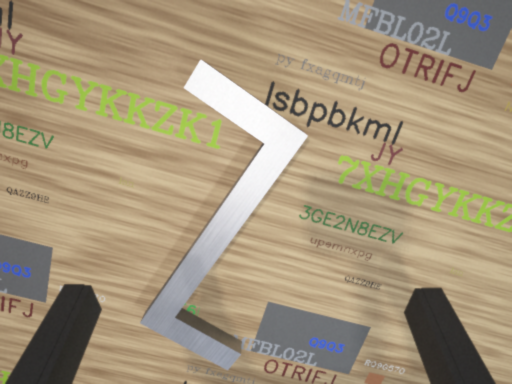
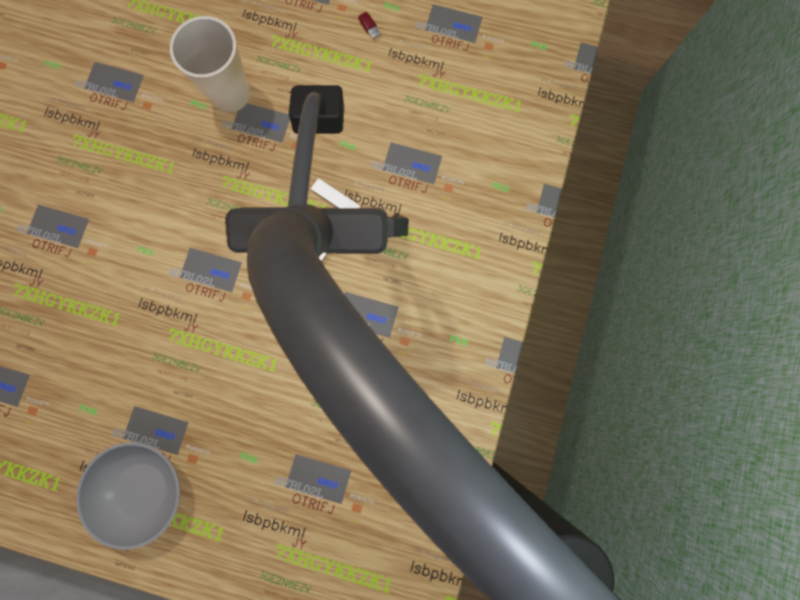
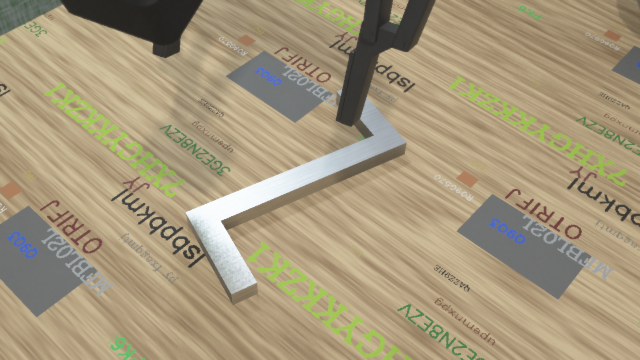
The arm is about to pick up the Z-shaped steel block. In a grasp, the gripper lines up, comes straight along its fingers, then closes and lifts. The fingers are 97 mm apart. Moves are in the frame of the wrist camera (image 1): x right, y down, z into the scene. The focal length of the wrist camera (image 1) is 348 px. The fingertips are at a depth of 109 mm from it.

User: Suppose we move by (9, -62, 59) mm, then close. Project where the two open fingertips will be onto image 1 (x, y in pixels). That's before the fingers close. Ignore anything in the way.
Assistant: (171, 131) and (372, 133)

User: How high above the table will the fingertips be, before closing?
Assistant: 12 mm

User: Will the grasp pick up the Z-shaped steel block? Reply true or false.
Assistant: false
